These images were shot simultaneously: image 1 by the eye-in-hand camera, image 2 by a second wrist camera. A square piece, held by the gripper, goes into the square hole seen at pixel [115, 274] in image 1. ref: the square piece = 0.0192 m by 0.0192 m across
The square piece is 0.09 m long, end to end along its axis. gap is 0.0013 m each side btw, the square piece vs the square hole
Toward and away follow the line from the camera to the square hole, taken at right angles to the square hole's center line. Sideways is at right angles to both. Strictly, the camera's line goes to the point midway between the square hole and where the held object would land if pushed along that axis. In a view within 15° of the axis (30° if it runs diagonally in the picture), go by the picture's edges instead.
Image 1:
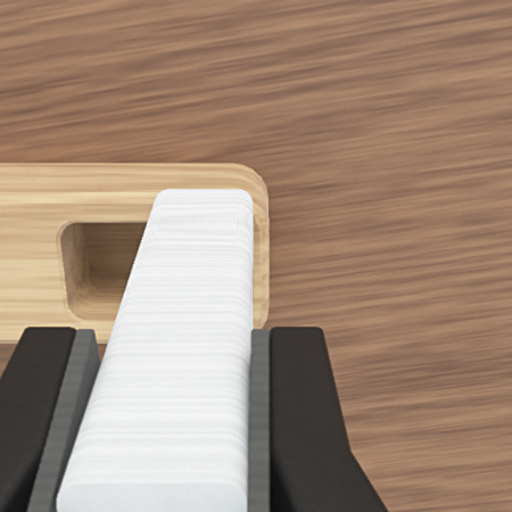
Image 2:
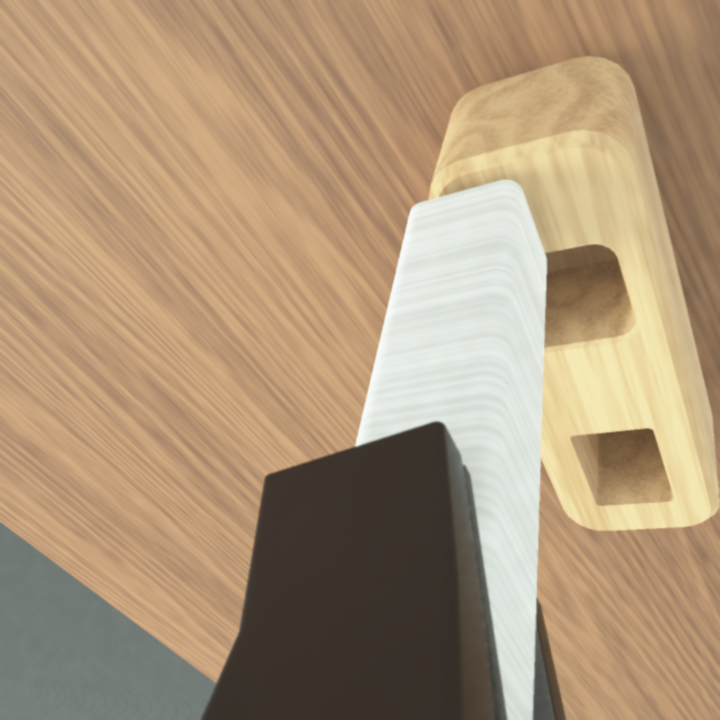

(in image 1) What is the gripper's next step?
Swing the square piece's rear end 3° nearer to the camera, pivoting on its tip. Move the square piece 14.6 mm to the left and 15.6 mm further from the camera. Then guide it straight in.
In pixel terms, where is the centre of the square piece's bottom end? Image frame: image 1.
(205, 235)
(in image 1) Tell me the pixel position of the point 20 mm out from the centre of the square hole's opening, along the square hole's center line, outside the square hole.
(97, 313)
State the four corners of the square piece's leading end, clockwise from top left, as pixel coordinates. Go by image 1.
(154, 189), (252, 189), (253, 278), (160, 279)
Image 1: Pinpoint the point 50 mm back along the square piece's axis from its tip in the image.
(185, 362)
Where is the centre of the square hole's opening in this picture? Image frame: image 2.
(564, 302)
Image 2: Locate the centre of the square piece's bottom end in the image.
(478, 238)
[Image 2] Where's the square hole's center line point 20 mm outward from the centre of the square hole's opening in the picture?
(557, 382)
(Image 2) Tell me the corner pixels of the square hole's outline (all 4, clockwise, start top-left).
(486, 267), (612, 242), (639, 336), (522, 353)
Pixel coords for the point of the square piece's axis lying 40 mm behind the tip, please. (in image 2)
(456, 412)
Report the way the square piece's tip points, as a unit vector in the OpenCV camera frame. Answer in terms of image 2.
[0.17, -0.69, 0.70]
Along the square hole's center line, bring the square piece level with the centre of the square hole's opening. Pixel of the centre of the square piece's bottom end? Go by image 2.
(480, 229)
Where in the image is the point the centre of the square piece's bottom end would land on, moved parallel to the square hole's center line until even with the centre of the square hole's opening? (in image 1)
(206, 231)
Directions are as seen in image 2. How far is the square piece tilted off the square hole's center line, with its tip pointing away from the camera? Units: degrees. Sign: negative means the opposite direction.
+2
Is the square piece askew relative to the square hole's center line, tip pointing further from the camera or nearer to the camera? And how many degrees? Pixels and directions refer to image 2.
Further, 2°
